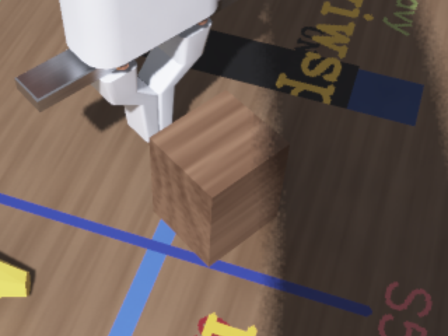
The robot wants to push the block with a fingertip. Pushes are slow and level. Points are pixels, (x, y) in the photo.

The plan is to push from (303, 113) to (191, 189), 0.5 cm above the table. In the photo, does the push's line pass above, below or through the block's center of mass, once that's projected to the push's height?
Above it

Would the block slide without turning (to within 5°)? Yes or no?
No
